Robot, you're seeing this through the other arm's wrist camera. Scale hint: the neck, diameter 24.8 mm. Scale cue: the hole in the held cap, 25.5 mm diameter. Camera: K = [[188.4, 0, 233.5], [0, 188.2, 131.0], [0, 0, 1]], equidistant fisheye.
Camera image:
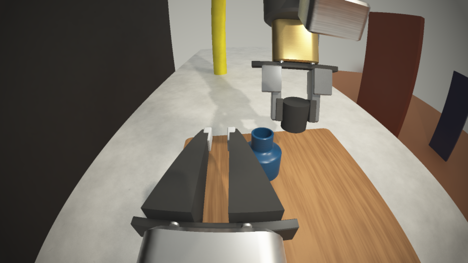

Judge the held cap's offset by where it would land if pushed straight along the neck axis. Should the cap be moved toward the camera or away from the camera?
toward the camera
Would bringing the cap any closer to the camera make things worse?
No
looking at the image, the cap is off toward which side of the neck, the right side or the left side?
the right side
